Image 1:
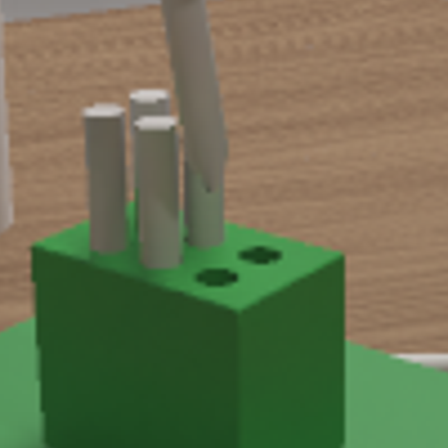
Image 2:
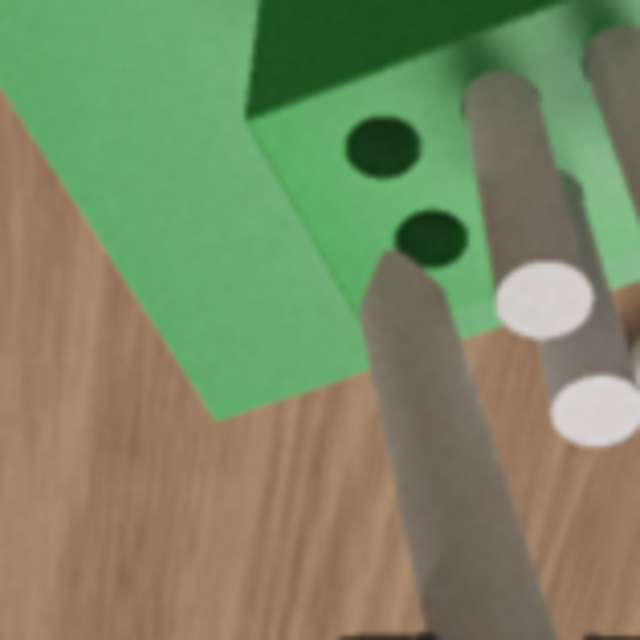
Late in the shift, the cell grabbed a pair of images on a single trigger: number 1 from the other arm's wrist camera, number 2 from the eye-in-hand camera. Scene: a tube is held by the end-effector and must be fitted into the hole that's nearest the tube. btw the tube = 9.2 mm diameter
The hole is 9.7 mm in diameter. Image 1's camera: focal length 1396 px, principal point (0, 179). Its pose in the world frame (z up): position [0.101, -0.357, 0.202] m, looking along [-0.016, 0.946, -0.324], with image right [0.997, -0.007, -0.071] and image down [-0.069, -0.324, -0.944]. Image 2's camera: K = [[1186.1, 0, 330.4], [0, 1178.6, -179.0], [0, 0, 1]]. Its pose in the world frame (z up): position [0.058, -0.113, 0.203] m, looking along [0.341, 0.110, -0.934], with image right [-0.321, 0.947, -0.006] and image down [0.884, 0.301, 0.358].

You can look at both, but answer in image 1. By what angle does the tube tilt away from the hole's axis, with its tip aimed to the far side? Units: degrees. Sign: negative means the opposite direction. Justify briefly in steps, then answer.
If it were straight, the tube would be seen about 70° from end-on
It's seen about 75° from end-on
Its back end leans 75 - 70 = 5° to the far side, so its tip points to the near side
So: -5
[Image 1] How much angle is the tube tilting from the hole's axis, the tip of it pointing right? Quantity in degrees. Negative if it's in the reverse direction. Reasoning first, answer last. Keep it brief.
Tip at (213, 191)
30 mm back along its center line: (191, 53)
If it were straight, that would be at (210, 53)
The difference has a component of 19.0 px left
At about 4.92 px/mm, that's 19.0 / 4.92 = 3.9 mm
Its back end leans asin(3.9 / 30) = 7° that way, so its tip points right
So: 7
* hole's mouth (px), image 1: (216, 277)
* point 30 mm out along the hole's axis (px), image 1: (213, 145)
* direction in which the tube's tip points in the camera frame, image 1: [0.19, 0.95, 0.23]
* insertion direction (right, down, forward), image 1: [0.07, 0.94, 0.32]
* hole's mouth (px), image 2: (383, 147)
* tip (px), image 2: (389, 257)
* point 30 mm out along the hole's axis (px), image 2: (393, 332)
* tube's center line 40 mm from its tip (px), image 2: (478, 589)
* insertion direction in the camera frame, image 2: [0.01, -0.36, 0.93]
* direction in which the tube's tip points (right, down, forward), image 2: [-0.12, -0.28, 0.95]
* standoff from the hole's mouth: 19.6 mm
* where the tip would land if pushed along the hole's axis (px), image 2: (383, 146)
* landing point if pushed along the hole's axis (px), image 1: (215, 277)
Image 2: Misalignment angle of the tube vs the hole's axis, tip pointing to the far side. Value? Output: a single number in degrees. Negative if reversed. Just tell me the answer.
4
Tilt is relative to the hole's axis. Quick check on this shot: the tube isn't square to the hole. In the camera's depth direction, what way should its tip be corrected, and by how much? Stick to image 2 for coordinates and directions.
Toward the camera, 4°
